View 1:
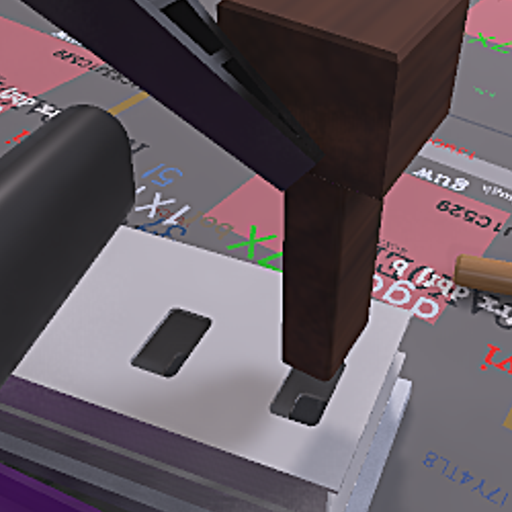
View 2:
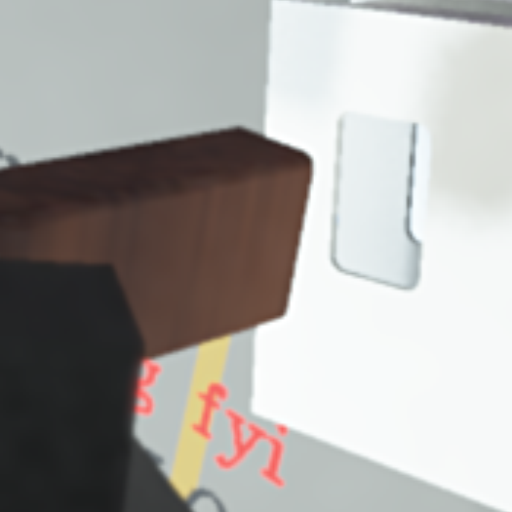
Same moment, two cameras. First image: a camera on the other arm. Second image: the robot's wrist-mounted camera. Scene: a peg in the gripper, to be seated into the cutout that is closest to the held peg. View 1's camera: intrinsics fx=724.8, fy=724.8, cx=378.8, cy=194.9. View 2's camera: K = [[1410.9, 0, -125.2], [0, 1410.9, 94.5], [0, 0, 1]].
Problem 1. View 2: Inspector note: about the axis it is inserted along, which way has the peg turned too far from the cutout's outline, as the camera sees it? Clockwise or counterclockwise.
clockwise
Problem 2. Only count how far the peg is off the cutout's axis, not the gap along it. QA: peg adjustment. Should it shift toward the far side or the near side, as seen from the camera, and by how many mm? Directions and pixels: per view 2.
Near side, 4.2 mm
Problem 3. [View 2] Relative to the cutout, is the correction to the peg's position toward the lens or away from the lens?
Toward the lens
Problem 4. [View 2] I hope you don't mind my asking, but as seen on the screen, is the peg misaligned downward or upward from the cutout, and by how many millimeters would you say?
Upward, 2.3 mm
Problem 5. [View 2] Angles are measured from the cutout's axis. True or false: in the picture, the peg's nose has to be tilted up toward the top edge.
True
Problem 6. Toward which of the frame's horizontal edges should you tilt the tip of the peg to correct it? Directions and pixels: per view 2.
Toward the top edge
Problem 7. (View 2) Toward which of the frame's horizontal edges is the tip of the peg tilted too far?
Toward the bottom edge
